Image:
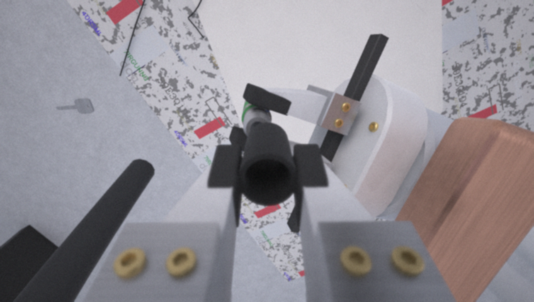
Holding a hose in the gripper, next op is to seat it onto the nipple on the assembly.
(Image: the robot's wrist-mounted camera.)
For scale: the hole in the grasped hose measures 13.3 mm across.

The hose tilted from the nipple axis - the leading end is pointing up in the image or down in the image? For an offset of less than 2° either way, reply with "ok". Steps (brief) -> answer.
Leading end at (267, 142)
30 mm back along its center line: (267, 178)
If it were straight, that would be at (274, 171)
The difference has a component of 6.7 px down in the image
At about 3.31 px/mm, that's 6.7 / 3.31 = 2.0 mm
Its tail end leans asin(2.0 / 30) = 4° that way, so its leading end points up in the image
Final answer: up
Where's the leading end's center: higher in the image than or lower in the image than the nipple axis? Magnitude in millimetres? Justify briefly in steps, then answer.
Leading end at (267, 142), nipple at (257, 128)
Gap along the axis ≈ 9.9 mm
Pushed straight on, it lands at (266, 135)
Its miss has a component of 7.2 px down in the image
Scale that way ≈ 2.29 px/mm
Offset = 7.2 / 2.29 = 3.1 mm
Final answer: lower, 3.1 mm
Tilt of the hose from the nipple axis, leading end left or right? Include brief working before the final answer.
Leading end at (267, 142)
30 mm back along its center line: (267, 178)
If it were straight, that would be at (274, 171)
The difference has a component of 6.4 px left
At about 3.58 px/mm, that's 6.4 / 3.58 = 1.8 mm
Its tail end leans asin(1.8 / 30) = 3° that way, so its leading end points right
Final answer: right
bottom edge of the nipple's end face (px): (257, 140)
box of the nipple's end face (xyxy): [246, 117, 269, 140]
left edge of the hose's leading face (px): (246, 142)
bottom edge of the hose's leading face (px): (267, 161)
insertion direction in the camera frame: [-0.06, -0.31, 0.95]
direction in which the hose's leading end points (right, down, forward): [0.00, -0.37, 0.93]
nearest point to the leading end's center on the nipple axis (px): (258, 134)
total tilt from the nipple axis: 5°
